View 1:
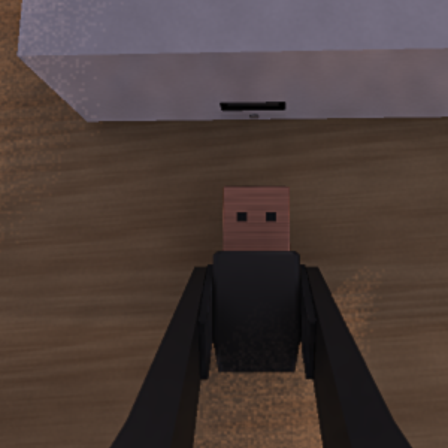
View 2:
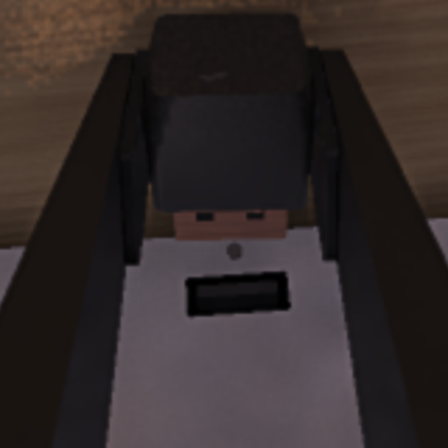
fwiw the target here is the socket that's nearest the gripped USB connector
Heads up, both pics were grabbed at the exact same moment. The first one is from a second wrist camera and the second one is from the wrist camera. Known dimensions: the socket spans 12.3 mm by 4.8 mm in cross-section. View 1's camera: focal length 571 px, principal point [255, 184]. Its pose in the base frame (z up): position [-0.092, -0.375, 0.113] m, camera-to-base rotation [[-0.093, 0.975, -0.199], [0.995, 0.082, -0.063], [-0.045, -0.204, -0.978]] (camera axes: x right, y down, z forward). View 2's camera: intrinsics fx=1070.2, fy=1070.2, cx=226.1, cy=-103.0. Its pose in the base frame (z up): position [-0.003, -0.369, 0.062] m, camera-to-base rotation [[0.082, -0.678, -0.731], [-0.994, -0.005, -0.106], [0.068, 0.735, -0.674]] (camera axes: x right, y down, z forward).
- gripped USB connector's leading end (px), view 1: [256, 188]
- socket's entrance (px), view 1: [252, 106]
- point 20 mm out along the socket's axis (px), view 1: [252, 211]
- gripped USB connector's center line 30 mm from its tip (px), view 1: [256, 356]
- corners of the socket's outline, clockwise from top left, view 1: [219, 102], [285, 101], [285, 110], [221, 111]
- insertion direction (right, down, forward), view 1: [0.00, -0.98, 0.20]
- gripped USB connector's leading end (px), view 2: [230, 221]
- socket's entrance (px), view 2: [237, 293]
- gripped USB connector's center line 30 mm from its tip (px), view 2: [227, 67]
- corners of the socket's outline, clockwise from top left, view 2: [185, 277], [286, 270], [291, 310], [186, 317]
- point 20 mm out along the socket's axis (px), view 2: [237, 217]
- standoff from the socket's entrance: 0.0153 m
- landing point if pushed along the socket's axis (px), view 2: [231, 279]
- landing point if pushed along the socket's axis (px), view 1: [256, 109]
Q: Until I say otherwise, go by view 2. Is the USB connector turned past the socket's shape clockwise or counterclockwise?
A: clockwise
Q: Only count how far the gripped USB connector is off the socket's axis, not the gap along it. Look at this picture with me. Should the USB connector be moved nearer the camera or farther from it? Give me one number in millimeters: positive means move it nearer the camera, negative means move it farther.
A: +1.8 mm
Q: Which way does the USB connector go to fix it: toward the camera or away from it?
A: Toward the camera, 1.8 mm.
